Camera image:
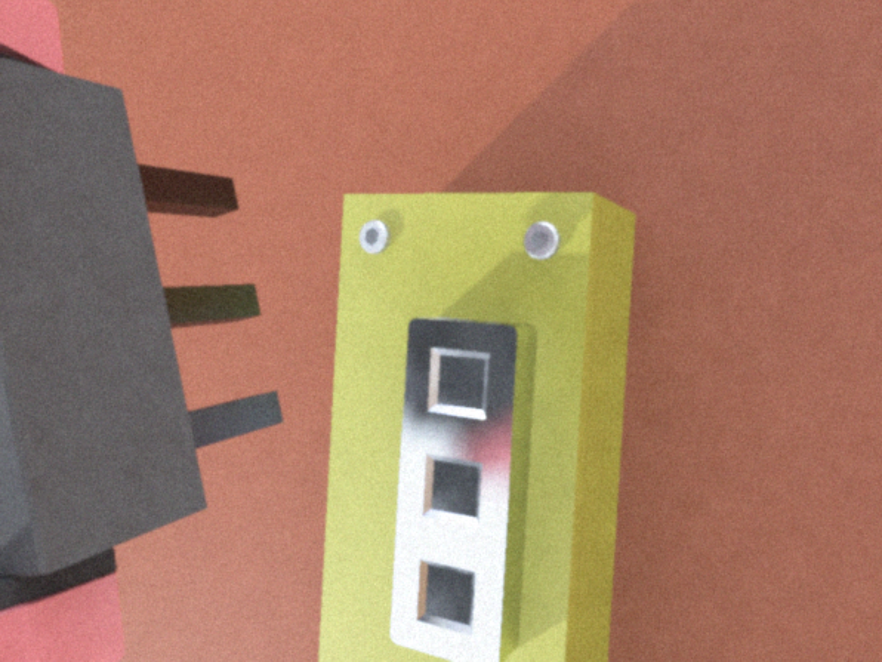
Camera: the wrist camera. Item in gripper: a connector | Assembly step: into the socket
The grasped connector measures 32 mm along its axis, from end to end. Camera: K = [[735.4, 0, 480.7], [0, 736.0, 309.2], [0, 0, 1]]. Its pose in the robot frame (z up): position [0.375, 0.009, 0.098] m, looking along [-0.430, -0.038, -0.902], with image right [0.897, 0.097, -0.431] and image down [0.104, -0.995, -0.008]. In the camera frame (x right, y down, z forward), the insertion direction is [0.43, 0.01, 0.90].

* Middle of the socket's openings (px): (451, 490)
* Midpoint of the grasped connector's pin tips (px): (245, 302)
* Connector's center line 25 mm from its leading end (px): (29, 318)
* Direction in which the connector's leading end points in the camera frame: [0.40, -0.06, 0.92]
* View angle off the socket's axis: 31 deg
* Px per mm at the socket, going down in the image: 9.1
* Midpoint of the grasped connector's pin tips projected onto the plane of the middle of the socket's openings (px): (304, 304)

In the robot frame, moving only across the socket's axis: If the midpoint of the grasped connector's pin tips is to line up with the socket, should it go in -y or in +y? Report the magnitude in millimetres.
-y, 18.5 mm

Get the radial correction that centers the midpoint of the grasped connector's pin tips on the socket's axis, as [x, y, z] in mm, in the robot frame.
[22.6, -18.5, 0.0]

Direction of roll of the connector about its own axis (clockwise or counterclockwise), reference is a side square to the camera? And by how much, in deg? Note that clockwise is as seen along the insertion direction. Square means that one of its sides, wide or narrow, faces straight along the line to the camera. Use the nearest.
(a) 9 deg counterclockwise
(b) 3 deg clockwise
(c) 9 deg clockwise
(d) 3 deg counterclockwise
a

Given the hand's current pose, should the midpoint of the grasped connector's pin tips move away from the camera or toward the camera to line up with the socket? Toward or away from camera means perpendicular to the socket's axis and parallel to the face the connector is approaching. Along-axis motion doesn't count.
Toward

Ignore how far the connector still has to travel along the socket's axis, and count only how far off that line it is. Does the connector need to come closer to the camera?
Yes.

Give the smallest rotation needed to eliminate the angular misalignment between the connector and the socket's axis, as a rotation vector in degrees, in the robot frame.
[-3, -2, 0]

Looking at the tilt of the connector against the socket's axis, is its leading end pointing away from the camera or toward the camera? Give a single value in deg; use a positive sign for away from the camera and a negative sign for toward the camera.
+1

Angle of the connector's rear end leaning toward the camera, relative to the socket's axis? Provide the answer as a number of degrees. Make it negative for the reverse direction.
+1

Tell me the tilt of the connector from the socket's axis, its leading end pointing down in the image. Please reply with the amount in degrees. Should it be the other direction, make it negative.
-4

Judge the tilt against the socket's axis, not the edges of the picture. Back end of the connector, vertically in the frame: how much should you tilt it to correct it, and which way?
4°, up

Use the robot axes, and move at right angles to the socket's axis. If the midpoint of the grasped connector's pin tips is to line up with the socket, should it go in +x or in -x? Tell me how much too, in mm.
+x, 22.6 mm

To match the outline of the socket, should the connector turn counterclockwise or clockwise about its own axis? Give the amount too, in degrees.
Clockwise, 16 deg
